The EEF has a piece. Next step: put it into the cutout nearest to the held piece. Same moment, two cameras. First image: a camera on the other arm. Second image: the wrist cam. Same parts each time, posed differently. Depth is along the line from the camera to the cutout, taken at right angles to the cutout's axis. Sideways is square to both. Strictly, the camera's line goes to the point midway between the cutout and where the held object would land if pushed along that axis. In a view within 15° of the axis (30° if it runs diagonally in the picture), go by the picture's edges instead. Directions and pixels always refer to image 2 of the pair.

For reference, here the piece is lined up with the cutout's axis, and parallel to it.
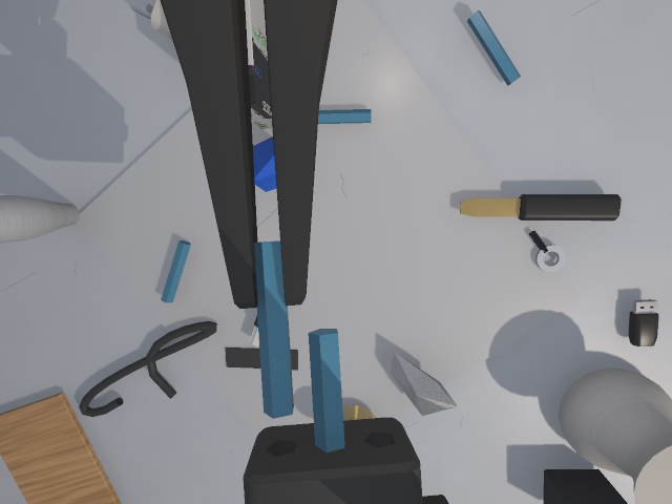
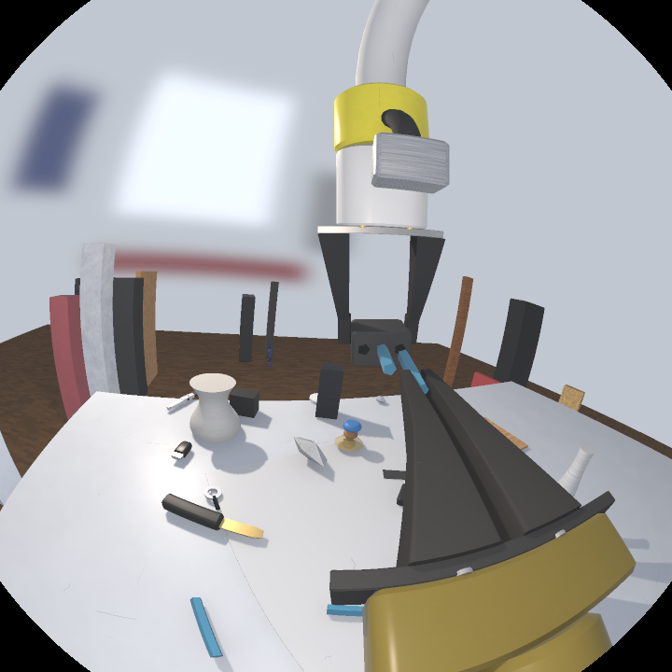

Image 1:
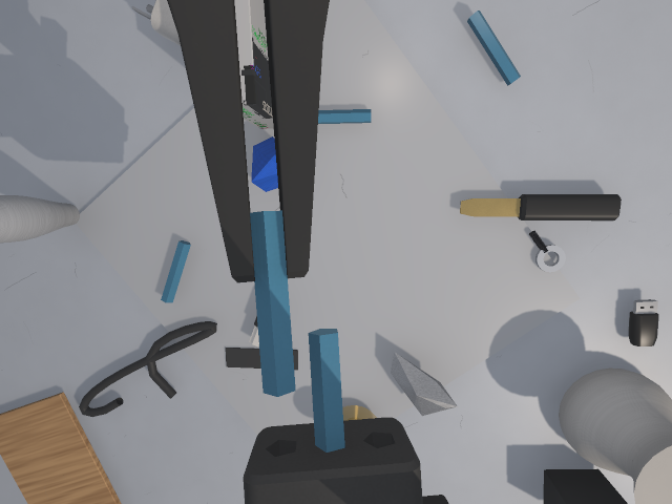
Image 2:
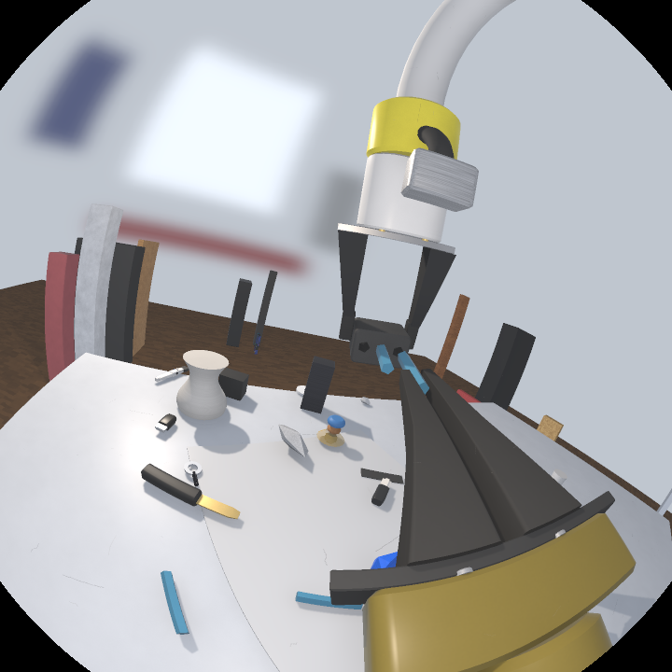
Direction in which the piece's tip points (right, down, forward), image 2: [0.01, -0.31, 0.95]
